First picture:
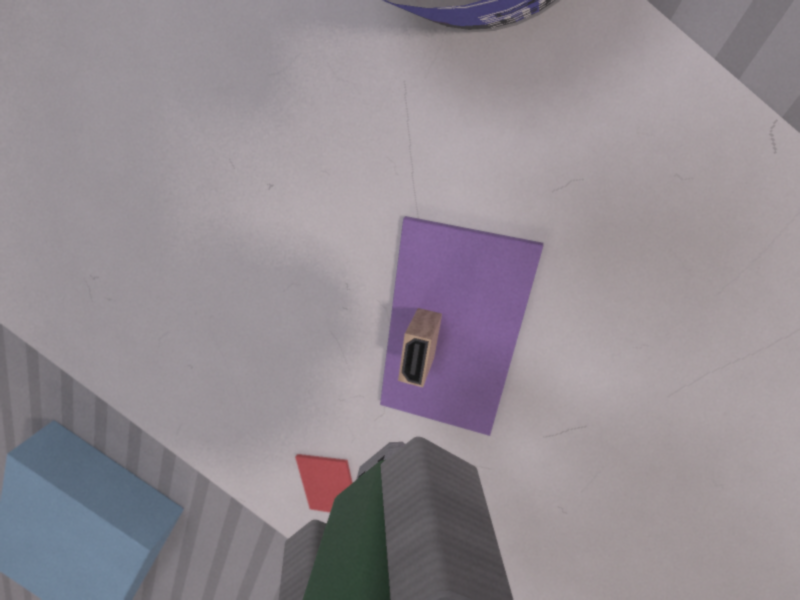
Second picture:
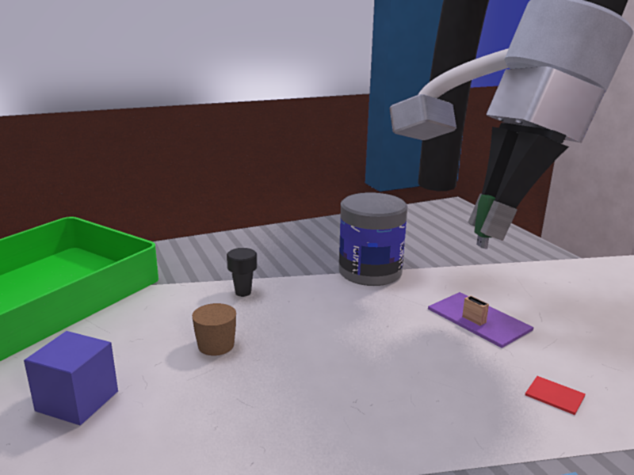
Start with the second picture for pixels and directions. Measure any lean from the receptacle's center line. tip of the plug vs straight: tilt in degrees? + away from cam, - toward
-9°
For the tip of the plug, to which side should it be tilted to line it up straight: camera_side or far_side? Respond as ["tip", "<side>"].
["tip", "far_side"]
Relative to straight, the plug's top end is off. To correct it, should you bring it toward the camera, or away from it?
toward
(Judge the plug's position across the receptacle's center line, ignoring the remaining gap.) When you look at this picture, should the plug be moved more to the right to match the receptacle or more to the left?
right
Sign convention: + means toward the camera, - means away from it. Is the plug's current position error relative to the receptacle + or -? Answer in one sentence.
The error is -.
